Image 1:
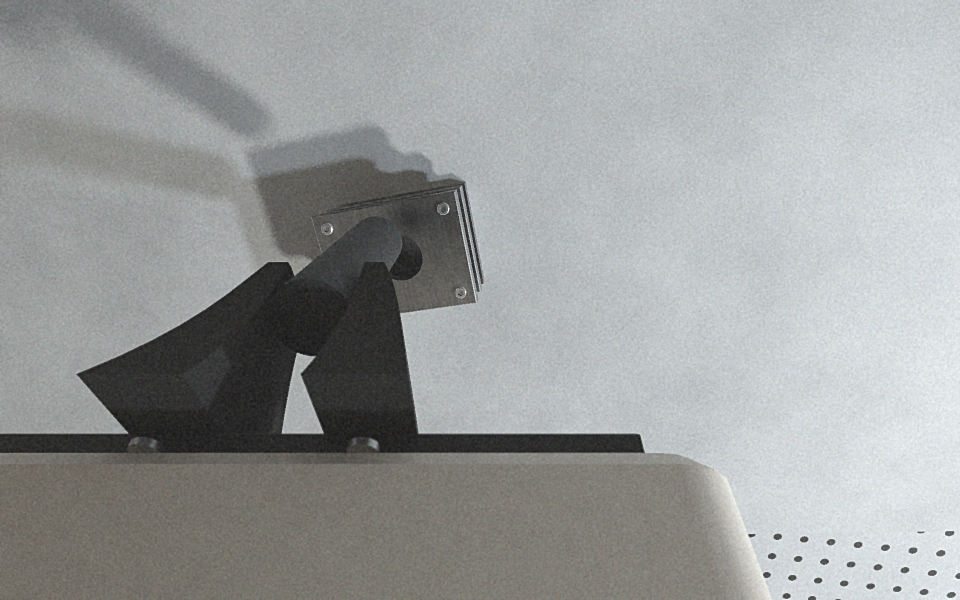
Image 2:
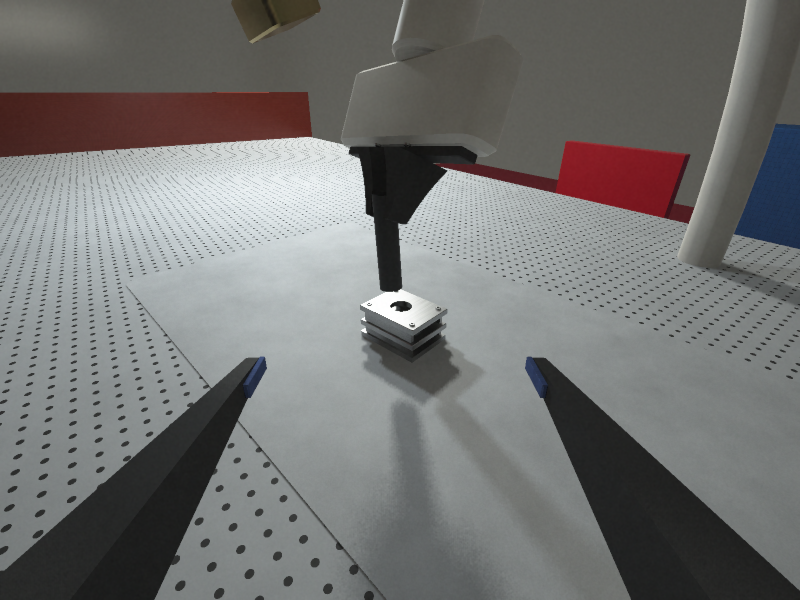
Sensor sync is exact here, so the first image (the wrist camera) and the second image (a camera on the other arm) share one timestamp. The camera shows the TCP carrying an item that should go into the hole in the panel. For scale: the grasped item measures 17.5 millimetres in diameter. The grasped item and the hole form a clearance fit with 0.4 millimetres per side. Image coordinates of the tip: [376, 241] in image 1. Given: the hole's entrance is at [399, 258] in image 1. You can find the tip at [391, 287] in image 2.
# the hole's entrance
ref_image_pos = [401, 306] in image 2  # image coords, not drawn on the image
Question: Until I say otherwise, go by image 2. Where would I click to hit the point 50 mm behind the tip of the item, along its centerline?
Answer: [386, 224]
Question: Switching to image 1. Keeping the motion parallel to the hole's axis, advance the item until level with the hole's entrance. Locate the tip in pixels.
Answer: [393, 229]
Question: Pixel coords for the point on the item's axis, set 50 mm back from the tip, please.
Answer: [338, 286]
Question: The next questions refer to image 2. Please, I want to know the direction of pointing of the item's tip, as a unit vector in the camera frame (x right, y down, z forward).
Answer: [0.06, 0.91, 0.41]
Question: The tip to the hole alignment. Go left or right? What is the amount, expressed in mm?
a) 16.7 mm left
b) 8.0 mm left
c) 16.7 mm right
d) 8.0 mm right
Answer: d
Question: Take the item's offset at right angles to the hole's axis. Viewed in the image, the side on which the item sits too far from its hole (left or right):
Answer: Left
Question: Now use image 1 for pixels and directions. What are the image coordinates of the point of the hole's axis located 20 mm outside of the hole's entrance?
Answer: [384, 272]
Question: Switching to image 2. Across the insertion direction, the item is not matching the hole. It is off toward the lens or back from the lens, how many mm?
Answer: Toward the lens, 8.2 mm.
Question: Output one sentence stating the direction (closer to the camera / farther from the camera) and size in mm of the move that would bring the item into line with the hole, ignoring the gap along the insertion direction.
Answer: Move it 8.2 mm farther from the camera.
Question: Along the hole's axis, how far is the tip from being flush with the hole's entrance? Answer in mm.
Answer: 21.3 mm
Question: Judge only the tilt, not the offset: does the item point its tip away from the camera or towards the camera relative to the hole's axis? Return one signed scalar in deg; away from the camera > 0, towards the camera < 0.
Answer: -5
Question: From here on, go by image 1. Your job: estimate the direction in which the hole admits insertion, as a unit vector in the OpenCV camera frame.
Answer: [0.11, -0.33, 0.94]
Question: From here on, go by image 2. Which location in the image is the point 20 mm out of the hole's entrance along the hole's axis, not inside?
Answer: [401, 284]
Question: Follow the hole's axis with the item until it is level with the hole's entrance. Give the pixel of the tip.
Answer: [391, 311]
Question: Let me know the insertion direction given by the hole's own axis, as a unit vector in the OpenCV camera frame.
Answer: [-0.01, 0.87, 0.48]
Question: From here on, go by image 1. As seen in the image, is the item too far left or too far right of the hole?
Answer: Too far left
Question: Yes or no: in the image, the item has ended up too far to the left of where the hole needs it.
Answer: Yes
